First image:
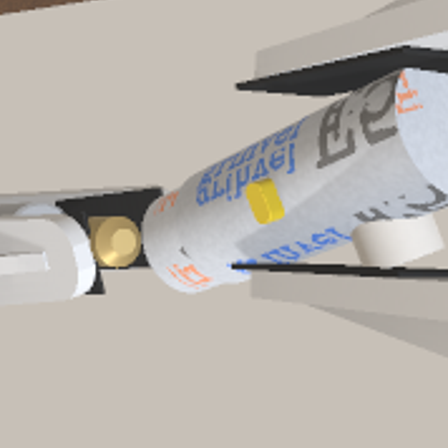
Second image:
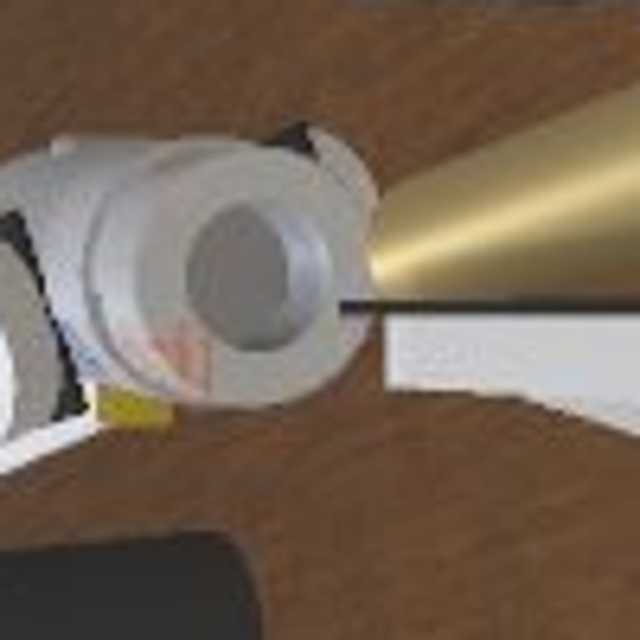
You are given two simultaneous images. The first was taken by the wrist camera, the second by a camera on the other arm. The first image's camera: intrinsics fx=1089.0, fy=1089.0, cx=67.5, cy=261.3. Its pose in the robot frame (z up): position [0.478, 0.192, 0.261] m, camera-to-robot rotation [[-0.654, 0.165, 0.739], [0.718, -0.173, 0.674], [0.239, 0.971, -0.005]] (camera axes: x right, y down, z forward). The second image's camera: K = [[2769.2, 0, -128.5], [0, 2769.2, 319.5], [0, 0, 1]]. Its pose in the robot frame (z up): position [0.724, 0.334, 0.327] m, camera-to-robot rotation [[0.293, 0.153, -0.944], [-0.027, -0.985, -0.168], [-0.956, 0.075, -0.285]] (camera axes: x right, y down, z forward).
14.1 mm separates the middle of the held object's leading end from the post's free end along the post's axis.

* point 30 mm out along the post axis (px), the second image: x=139, y=361
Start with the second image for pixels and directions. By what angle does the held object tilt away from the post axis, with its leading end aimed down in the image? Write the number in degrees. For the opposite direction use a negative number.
8
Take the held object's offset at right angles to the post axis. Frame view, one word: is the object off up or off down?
up
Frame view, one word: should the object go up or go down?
down
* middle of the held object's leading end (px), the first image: x=182, y=243
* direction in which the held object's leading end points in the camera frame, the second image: [0.17, 0.04, -0.98]
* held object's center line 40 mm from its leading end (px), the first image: x=398, y=149
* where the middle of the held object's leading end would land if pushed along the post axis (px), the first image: x=136, y=242
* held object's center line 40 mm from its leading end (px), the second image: x=82, y=261
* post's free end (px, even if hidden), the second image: x=412, y=260
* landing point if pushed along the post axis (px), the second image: x=397, y=221
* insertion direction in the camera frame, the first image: [-0.41, -0.02, 0.91]
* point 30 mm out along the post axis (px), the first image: x=229, y=243
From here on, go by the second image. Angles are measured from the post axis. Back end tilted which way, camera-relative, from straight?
Away from the camera.
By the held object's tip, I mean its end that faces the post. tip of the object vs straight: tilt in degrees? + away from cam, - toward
-17°
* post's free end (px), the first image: x=123, y=241
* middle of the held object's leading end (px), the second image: x=258, y=276
